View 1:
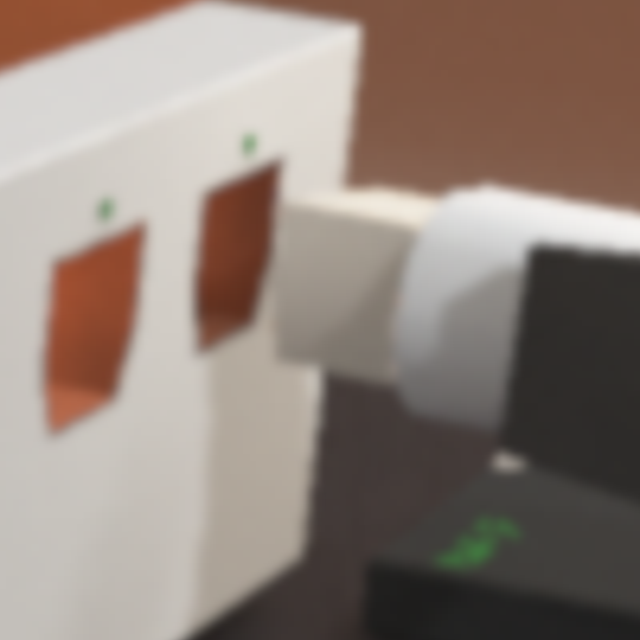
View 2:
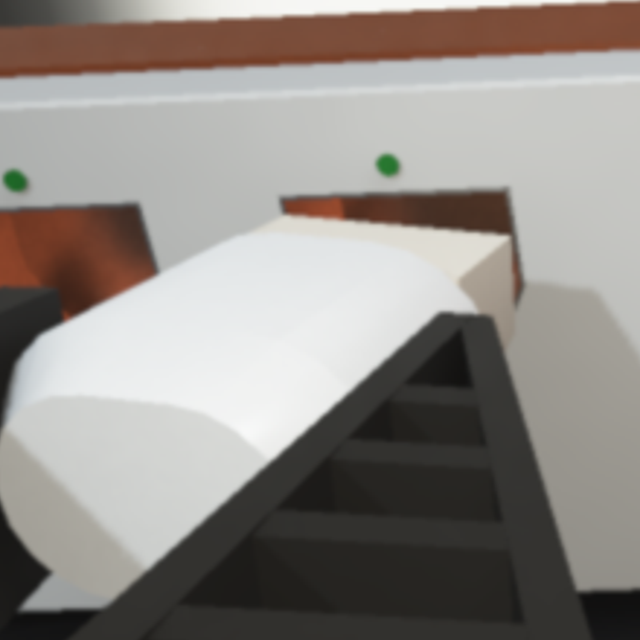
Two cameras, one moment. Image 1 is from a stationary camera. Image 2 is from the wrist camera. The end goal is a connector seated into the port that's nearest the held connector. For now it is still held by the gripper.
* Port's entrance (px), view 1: [235, 257]
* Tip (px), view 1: [318, 274]
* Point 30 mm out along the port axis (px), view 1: [561, 318]
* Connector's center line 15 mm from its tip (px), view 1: [475, 305]
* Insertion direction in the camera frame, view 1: [-0.92, -0.17, 0.36]
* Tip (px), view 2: [404, 305]
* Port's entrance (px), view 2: [409, 274]
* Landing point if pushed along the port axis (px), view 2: [429, 279]
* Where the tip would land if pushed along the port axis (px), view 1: [240, 259]

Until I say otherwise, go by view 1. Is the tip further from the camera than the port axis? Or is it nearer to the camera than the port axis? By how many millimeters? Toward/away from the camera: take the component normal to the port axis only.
Further, 1.8 mm

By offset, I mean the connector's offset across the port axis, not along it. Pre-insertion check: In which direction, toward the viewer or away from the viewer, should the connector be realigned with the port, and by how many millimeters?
Toward the viewer, 1.8 mm

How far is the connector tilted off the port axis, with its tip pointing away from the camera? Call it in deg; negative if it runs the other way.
6

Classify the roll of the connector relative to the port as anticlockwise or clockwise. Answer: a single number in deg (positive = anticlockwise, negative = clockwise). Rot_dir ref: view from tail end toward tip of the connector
-6
